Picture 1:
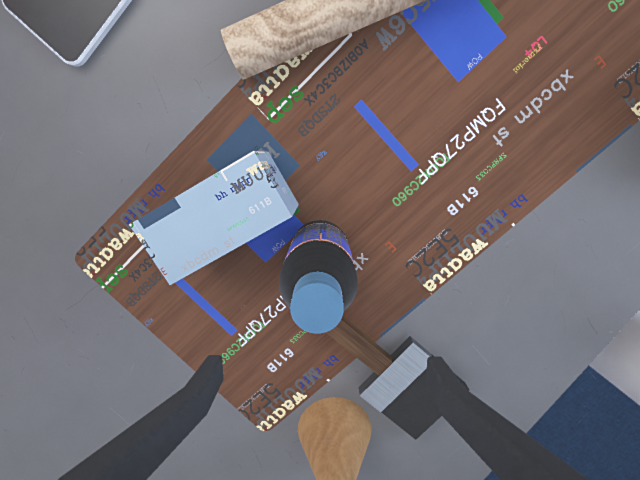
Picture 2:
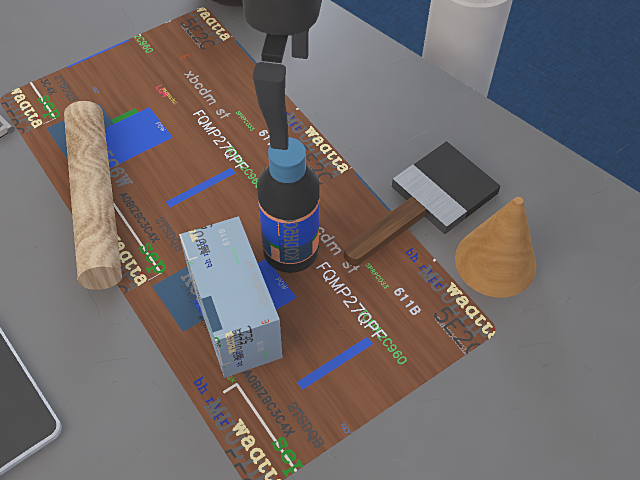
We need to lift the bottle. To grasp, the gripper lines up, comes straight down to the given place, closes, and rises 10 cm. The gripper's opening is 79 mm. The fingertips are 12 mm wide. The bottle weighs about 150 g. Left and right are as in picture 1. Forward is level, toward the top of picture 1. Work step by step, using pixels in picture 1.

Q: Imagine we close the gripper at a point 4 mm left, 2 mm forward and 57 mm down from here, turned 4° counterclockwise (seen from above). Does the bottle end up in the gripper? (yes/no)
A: Open fingertips: [242, 311] and [390, 303]
Their height above the table: 132 mm
Way in: clear.
The fingers overlap it by 4 mm from their tips.
Width at the pads: 27 mm
Once gripped, the pads press on it head-on.
Weight: about 150 g
Center of mass: [319, 267], 1 mm horizontally from the middle of where it's gripped
The pads can hold that.
Answer: yes
